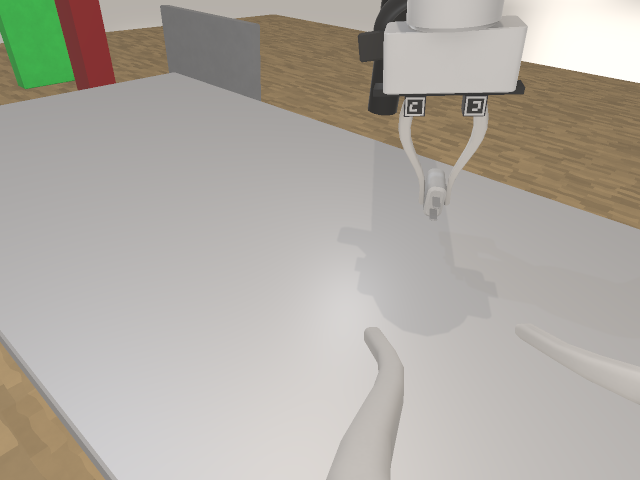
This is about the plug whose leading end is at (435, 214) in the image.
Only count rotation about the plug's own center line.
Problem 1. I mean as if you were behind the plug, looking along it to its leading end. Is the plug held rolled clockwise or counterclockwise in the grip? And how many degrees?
counterclockwise, 7.3 deg
